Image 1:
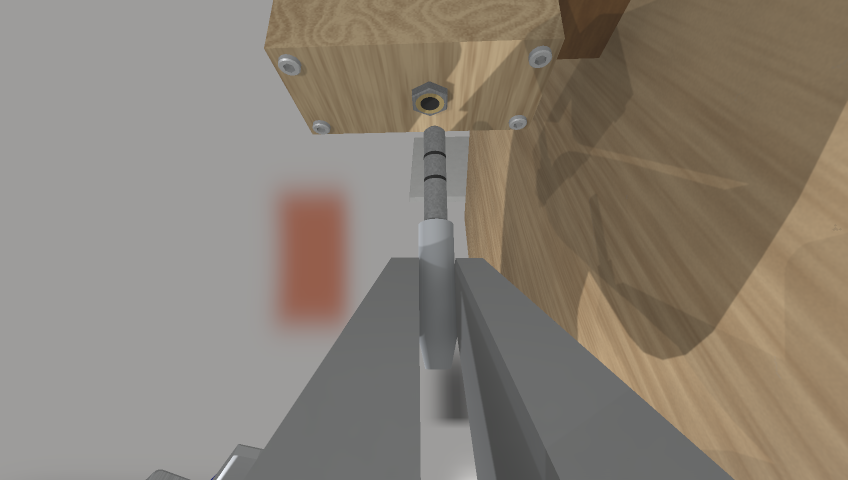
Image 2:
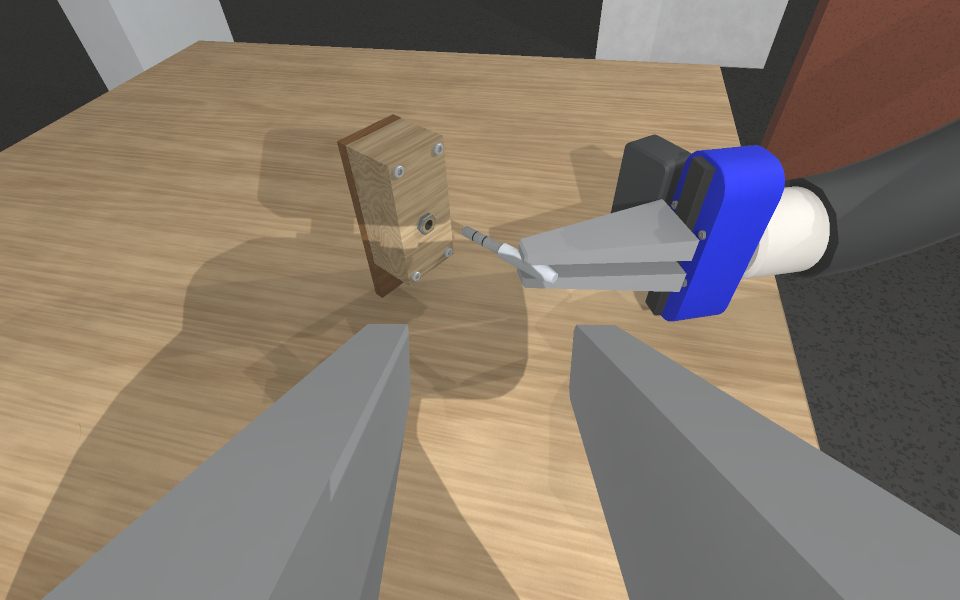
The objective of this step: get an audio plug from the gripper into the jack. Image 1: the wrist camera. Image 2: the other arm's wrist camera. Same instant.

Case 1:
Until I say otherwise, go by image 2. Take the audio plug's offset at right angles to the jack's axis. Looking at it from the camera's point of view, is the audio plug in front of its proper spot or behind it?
behind
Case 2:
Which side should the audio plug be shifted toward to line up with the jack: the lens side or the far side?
the lens side
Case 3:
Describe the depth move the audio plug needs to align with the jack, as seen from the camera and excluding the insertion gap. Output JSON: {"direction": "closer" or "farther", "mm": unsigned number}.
{"direction": "closer", "mm": 8.5}
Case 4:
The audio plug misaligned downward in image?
No
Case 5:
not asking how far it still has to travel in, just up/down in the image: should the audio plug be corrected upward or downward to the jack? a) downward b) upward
a
